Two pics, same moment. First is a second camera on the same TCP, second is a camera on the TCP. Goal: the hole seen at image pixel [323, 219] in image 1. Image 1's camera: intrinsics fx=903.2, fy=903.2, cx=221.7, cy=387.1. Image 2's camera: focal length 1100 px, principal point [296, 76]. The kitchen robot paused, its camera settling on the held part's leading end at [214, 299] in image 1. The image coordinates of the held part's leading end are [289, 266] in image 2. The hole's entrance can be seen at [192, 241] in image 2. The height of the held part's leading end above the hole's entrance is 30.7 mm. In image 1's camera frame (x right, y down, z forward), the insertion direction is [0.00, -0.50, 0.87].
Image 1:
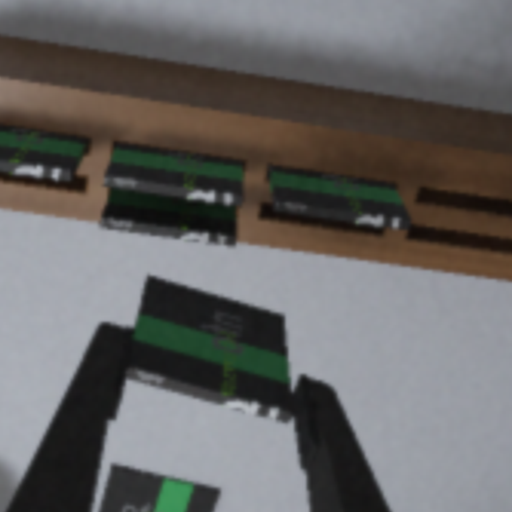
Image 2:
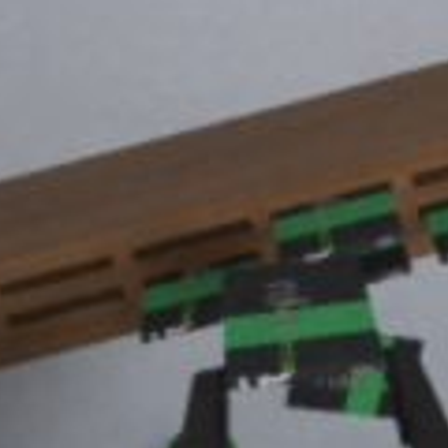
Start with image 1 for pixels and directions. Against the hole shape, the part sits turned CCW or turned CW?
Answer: CW
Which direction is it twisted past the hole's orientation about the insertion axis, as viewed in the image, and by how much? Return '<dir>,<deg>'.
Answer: clockwise,9
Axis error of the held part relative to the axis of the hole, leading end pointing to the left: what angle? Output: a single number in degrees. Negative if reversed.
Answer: -1
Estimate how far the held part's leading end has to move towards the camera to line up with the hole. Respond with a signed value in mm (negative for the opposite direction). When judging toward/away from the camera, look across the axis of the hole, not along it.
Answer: 0
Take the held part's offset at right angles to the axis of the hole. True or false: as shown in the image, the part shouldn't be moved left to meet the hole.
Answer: True
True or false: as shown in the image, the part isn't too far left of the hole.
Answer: False
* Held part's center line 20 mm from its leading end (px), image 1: [211, 355]
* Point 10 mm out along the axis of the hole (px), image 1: [328, 237]
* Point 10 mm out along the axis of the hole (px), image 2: [191, 266]
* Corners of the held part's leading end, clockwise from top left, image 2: [221, 270], [356, 252], [357, 263], [222, 280]
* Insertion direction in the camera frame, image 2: [-0.07, -0.35, 0.93]
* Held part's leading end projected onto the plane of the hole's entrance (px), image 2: [280, 188]
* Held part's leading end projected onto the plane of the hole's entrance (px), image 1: [216, 235]
